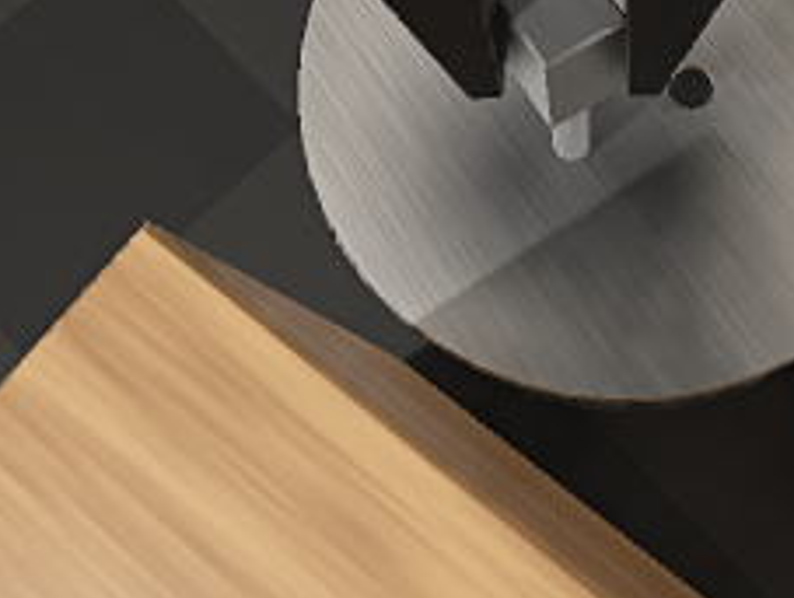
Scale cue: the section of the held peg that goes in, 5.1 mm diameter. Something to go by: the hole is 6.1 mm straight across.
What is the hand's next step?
Tilt the held peg's top 5.8° closer to the camera, pivoting on its tip. Move the held peg 16 mm right and 9 mm farther from the camera. Then push it straight in.

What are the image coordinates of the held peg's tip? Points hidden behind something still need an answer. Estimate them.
(571, 143)

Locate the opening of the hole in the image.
(691, 86)

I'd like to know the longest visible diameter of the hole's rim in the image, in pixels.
43 px

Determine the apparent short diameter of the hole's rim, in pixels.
40 px

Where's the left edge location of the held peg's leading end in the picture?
(553, 143)

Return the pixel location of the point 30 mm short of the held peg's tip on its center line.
(563, 38)

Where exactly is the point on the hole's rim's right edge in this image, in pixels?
(713, 87)

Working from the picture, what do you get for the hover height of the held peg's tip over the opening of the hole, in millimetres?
0 mm

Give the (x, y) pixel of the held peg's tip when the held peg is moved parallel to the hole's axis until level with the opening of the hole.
(572, 144)
